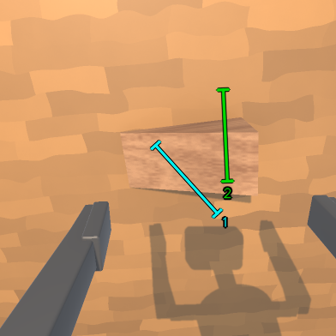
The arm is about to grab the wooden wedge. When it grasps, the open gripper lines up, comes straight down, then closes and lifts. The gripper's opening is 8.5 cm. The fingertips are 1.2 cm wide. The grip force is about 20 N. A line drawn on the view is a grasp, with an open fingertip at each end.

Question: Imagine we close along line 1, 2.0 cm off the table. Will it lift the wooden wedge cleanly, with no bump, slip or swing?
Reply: No.
